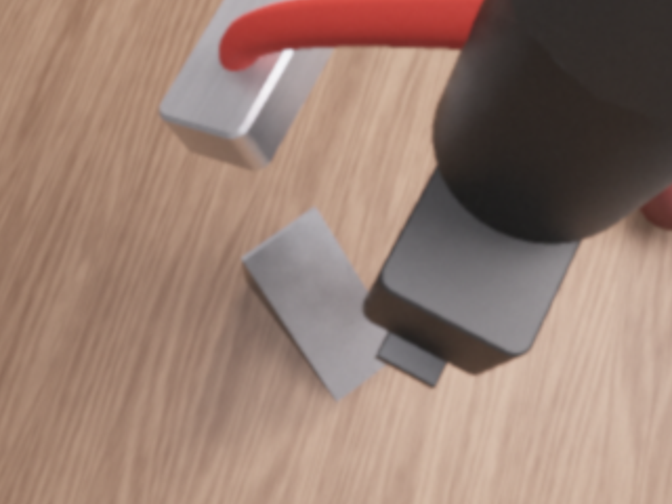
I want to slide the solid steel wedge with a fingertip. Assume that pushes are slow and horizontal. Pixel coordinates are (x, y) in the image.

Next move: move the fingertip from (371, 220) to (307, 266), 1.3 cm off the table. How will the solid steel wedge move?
It slides, and turns counterclockwise by about 25° (seen from above).
